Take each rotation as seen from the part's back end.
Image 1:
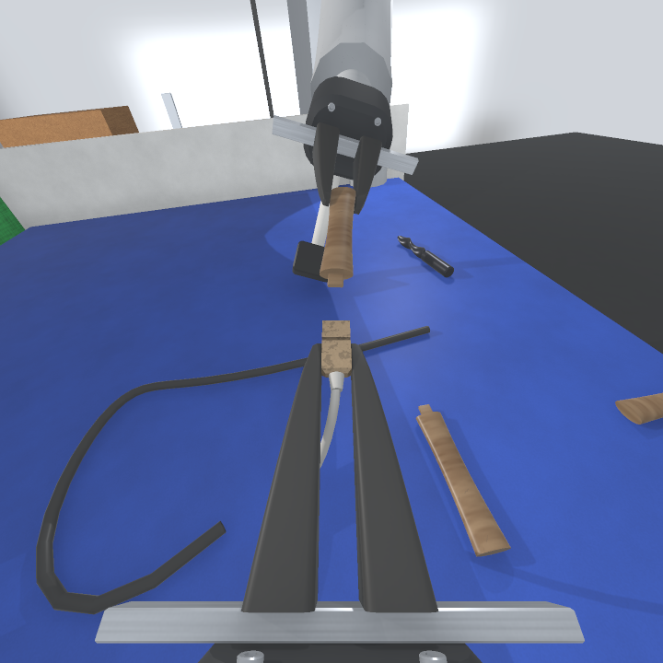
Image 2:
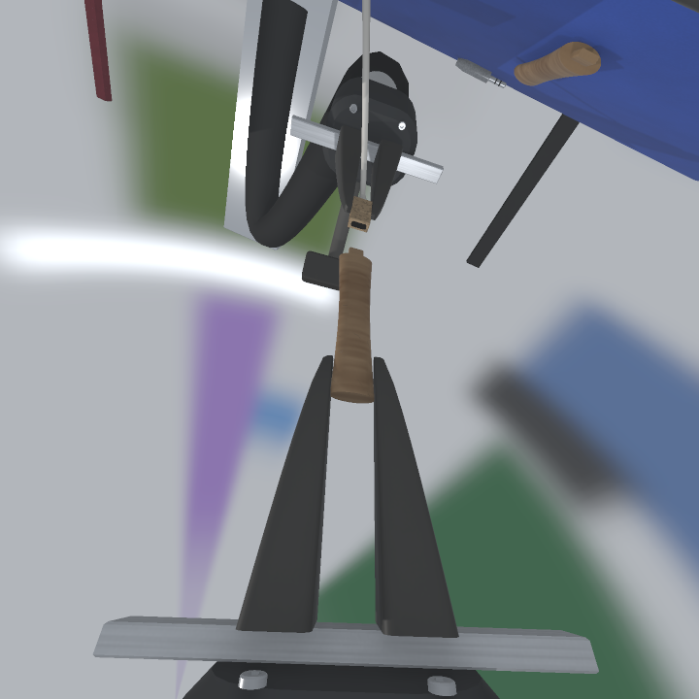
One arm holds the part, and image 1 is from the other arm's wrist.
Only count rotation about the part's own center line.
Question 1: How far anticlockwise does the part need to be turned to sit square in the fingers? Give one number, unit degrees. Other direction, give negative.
+16
